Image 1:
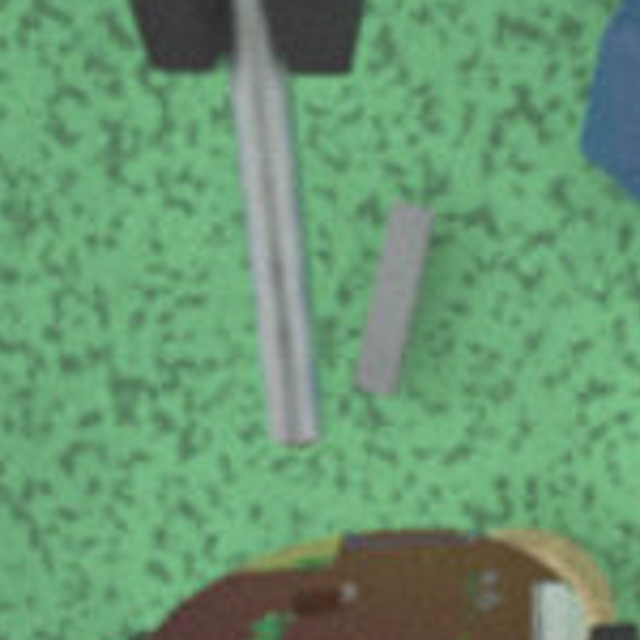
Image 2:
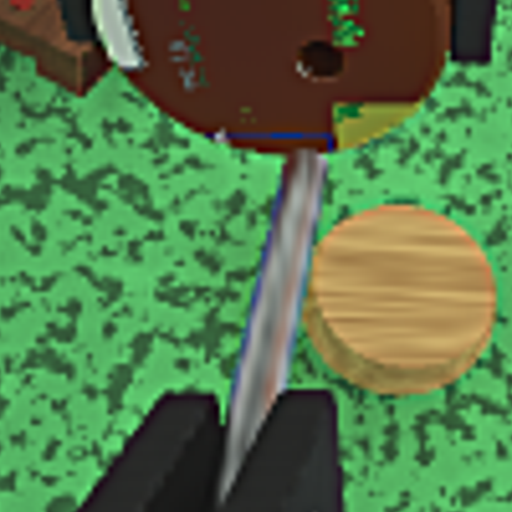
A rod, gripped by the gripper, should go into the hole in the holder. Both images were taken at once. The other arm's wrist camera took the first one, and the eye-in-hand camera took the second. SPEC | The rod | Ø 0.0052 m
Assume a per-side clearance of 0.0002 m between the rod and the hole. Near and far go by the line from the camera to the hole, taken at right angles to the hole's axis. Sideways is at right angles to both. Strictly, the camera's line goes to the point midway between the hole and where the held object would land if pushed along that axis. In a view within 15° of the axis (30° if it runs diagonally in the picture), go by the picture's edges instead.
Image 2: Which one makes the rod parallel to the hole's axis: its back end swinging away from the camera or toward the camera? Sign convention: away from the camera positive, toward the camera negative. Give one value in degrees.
-1
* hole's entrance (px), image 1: (320, 599)
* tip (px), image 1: (299, 442)
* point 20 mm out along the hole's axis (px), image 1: (293, 412)
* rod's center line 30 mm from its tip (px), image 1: (265, 112)
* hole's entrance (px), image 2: (320, 61)
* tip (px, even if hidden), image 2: (307, 161)
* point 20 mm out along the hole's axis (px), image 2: (300, 172)
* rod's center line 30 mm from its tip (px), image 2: (260, 383)
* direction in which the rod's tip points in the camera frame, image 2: [0.01, -0.68, 0.73]
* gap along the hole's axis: 16.5 mm
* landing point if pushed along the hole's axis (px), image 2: (323, 71)
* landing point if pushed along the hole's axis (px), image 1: (321, 591)
